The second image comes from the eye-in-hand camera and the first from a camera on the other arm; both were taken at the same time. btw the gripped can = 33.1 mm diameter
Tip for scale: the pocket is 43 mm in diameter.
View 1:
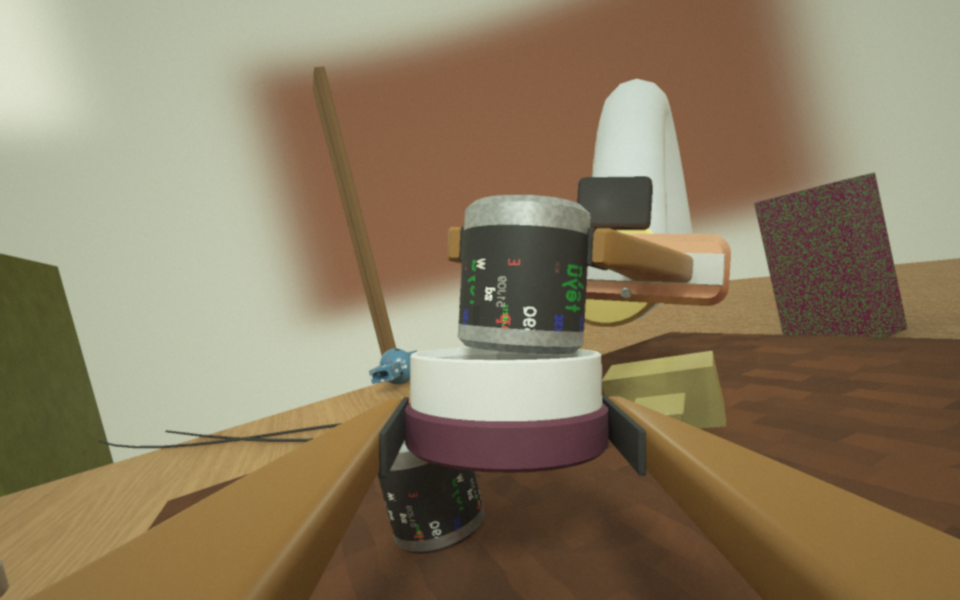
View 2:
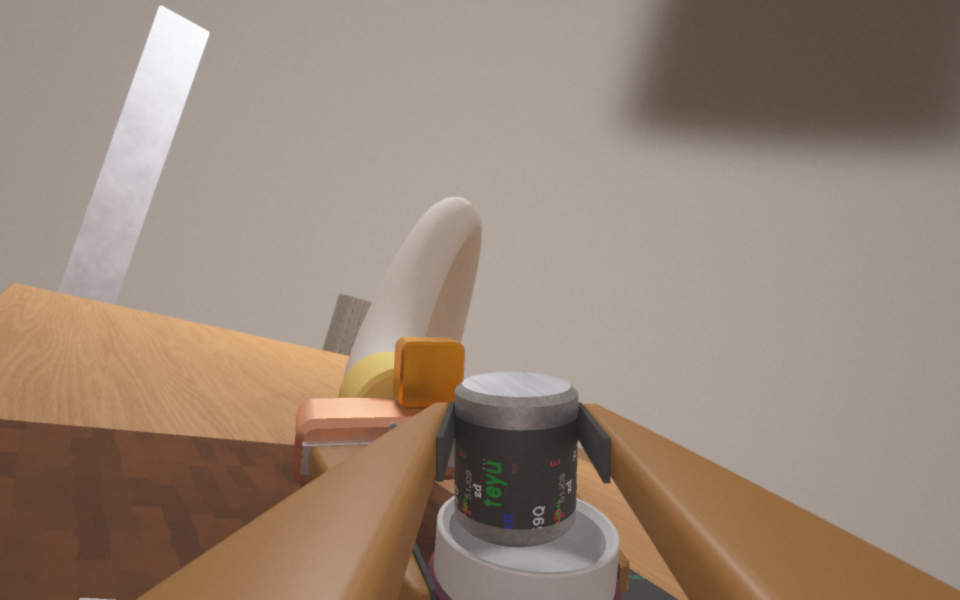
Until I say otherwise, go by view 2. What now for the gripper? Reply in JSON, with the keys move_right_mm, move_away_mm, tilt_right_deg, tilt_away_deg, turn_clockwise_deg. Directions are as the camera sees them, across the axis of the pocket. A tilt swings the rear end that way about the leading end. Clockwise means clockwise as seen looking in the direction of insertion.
{"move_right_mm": 3.6, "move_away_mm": 1.3, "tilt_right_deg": 4, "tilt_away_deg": 1, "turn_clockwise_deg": 0}
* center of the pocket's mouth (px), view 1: (504, 352)
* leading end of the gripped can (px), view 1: (519, 348)
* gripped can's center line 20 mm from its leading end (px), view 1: (523, 273)
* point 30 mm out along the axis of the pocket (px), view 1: (503, 240)
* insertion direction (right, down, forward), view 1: [0.01, 1.00, -0.03]
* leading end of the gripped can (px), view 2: (514, 518)
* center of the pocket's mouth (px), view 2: (527, 521)
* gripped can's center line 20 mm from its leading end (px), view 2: (515, 447)
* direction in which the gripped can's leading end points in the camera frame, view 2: [-0.01, 1.00, 0.07]
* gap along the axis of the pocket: 1 mm
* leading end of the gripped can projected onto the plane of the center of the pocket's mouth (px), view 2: (514, 522)
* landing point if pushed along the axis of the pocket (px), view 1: (519, 352)
